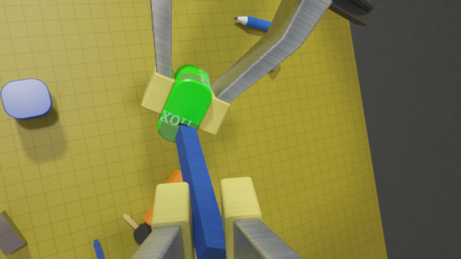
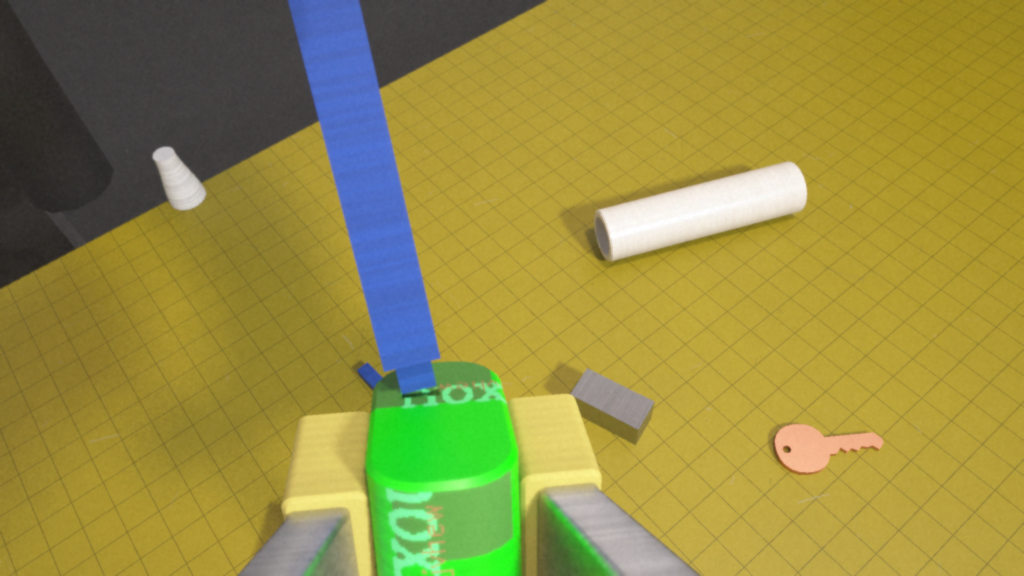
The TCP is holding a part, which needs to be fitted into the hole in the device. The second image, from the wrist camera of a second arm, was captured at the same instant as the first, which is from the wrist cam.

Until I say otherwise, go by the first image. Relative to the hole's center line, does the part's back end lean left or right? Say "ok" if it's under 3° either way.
Right
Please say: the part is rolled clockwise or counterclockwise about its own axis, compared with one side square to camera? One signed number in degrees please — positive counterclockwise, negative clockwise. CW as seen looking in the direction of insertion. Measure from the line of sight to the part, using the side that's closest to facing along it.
-31
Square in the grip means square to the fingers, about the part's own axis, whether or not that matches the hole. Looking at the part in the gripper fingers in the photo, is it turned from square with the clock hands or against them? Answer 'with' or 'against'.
with
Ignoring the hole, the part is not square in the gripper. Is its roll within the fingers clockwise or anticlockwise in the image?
Clockwise
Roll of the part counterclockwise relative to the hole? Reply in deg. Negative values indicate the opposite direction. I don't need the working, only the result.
4
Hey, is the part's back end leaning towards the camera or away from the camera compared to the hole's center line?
Away
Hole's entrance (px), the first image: (183, 126)
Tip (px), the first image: (184, 127)
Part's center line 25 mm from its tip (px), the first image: (192, 161)
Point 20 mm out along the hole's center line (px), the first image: (183, 150)
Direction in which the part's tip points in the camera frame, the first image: [-0.22, -0.52, 0.83]
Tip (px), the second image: (418, 387)
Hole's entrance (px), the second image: (420, 392)
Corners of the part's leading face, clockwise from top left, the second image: (401, 388), (435, 380), (436, 386), (401, 394)
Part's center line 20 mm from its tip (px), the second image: (382, 237)
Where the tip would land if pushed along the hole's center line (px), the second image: (419, 392)
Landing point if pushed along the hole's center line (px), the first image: (184, 126)
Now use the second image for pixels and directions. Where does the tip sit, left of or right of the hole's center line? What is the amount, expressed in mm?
0.1 mm left
